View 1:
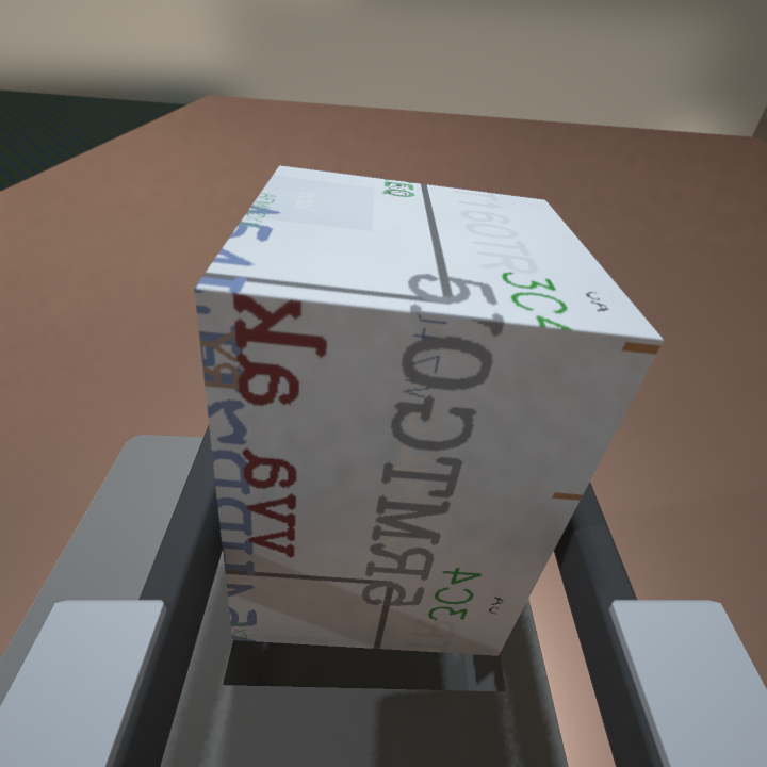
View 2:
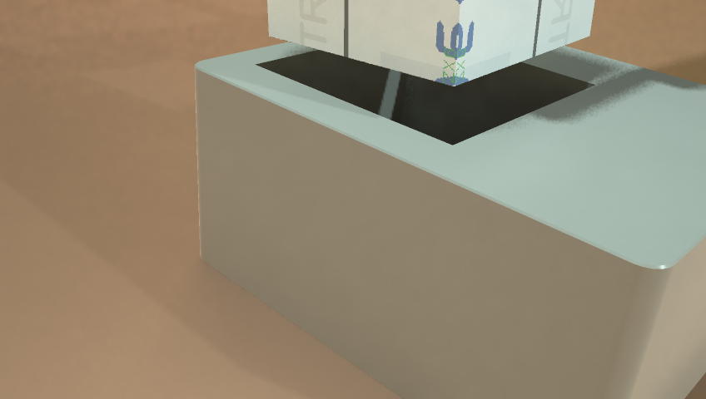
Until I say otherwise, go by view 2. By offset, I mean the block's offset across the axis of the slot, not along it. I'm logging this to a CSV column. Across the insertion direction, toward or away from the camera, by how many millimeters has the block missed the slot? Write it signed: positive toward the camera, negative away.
0.7

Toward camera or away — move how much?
0.7 mm away from the camera.

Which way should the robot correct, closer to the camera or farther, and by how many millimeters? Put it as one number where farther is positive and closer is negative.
+0.7 mm

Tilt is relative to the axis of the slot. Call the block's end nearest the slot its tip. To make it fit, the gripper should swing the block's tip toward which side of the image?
Left

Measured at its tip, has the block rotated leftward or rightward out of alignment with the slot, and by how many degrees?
Rightward, 4°

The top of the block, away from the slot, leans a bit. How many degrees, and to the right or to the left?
4° to the left
